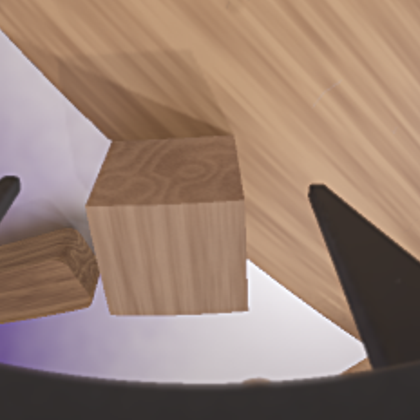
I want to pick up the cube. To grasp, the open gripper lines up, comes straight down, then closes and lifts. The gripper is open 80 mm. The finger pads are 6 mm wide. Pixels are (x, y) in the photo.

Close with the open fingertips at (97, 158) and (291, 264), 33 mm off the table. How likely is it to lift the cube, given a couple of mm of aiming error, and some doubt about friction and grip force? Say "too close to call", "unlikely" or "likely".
unlikely
